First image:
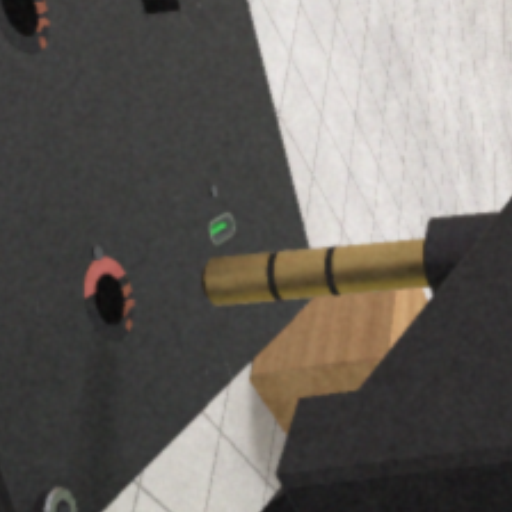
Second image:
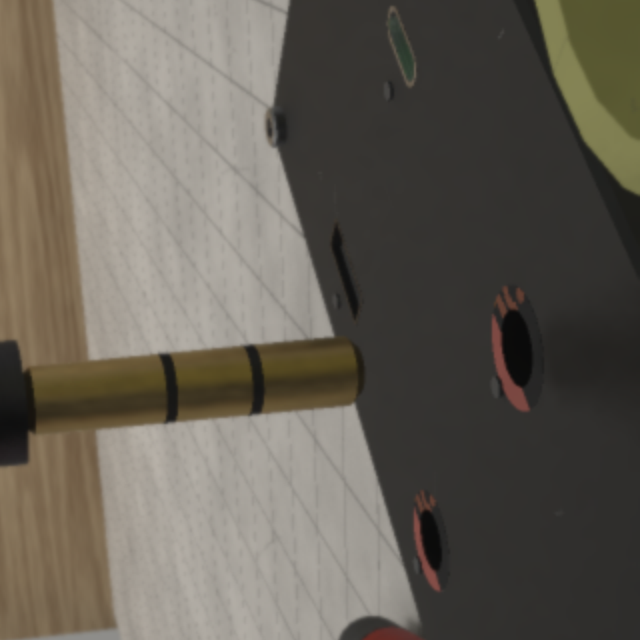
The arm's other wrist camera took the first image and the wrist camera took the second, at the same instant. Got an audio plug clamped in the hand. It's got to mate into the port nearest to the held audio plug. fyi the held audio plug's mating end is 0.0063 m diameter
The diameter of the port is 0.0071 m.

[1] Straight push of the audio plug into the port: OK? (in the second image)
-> Not yet. Swing the audio plug's tail end 2.3° down in the image and 2.8° farther from the camera, pivoting on its tip. Then push it straight in.
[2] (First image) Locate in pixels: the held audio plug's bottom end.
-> (208, 282)
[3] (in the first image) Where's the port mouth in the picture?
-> (109, 299)
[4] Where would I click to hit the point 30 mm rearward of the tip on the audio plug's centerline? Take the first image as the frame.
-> (436, 261)
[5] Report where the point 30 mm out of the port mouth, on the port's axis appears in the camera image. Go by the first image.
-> (329, 266)
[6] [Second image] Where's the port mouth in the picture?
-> (517, 348)
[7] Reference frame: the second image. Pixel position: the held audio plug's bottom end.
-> (356, 369)
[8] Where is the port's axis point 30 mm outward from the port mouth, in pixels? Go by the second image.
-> (172, 394)
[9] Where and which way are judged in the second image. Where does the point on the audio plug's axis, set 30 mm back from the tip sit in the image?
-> (21, 402)
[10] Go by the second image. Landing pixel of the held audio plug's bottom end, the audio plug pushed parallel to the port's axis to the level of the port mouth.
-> (515, 348)
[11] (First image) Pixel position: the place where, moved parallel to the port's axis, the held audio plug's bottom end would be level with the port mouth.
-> (109, 297)
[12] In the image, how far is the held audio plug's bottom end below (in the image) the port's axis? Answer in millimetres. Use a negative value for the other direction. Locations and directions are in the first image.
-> 0
